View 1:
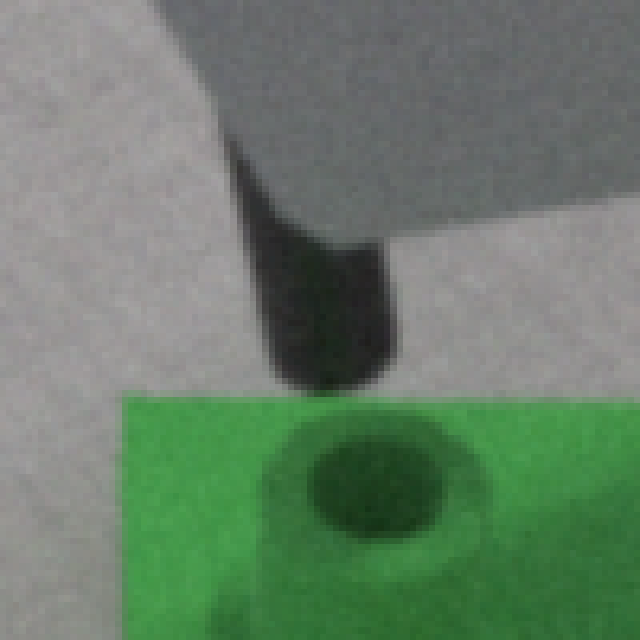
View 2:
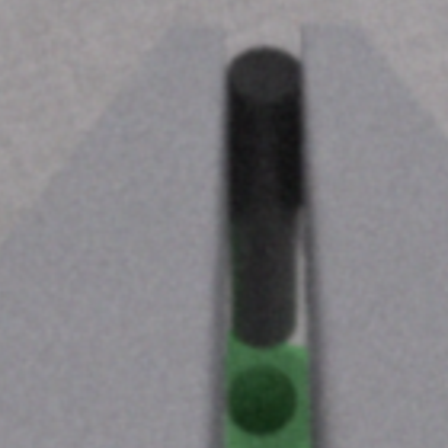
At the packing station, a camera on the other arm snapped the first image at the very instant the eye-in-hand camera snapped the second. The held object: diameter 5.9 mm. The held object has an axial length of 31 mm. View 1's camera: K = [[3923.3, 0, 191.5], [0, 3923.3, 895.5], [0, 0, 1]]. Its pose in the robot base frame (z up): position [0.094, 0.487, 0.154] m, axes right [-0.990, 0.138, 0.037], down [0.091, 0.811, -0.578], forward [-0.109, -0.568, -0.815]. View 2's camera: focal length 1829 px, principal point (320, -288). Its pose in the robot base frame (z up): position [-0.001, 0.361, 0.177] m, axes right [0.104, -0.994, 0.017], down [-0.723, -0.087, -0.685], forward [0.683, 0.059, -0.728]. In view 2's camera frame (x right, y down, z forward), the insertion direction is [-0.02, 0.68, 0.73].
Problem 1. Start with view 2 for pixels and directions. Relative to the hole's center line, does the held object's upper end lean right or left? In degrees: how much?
1° right

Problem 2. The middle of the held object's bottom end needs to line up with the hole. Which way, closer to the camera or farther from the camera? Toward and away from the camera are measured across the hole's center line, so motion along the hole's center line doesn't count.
closer

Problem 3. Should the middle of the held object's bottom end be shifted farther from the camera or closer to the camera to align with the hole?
closer

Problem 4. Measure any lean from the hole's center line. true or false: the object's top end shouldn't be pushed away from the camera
true
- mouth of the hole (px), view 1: (378, 488)
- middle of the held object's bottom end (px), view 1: (334, 348)
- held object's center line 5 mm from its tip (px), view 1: (319, 271)
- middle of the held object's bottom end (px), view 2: (263, 321)
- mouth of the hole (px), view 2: (261, 400)
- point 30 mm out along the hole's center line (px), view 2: (258, 237)
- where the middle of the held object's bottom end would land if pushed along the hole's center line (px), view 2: (263, 370)
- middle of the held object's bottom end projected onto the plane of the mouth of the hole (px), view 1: (320, 494)
